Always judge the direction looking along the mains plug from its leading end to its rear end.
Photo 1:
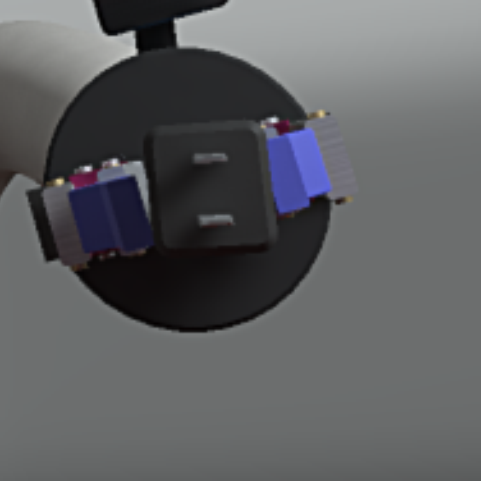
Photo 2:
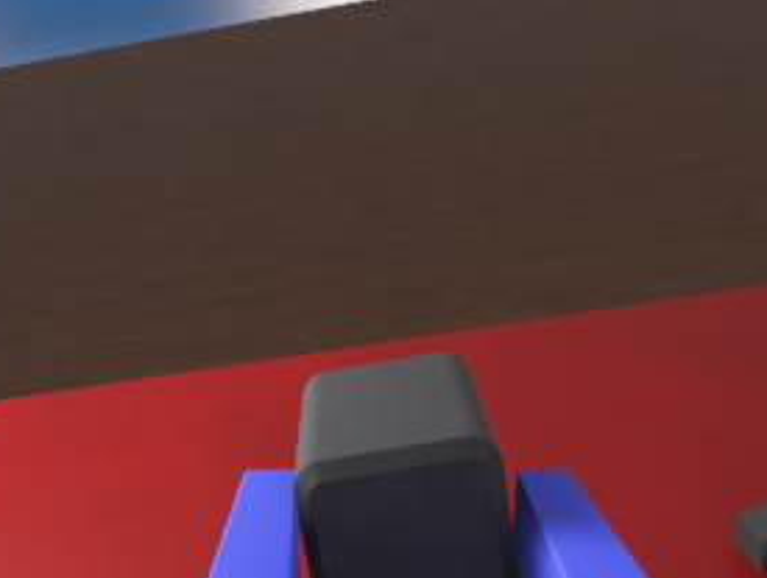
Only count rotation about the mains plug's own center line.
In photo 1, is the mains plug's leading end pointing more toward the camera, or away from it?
toward

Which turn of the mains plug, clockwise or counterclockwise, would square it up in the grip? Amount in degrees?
counterclockwise, 10.5°
